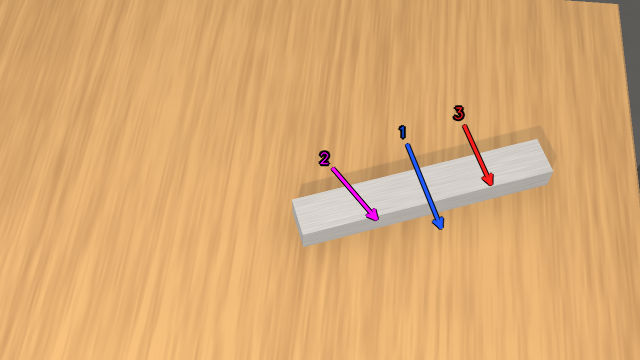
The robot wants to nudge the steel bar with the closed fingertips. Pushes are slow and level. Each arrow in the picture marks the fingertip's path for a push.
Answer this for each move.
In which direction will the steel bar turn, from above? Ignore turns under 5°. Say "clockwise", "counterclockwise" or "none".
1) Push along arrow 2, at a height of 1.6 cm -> counterclockwise
